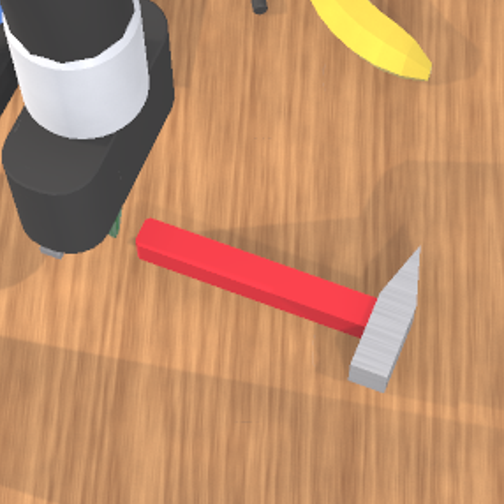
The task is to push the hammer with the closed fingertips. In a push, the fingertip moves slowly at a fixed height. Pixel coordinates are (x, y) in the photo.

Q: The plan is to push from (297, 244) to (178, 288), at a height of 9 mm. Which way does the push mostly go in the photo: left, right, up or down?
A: left

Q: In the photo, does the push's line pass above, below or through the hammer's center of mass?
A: Above it

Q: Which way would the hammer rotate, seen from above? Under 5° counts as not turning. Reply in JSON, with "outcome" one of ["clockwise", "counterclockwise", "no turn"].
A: {"outcome": "counterclockwise"}
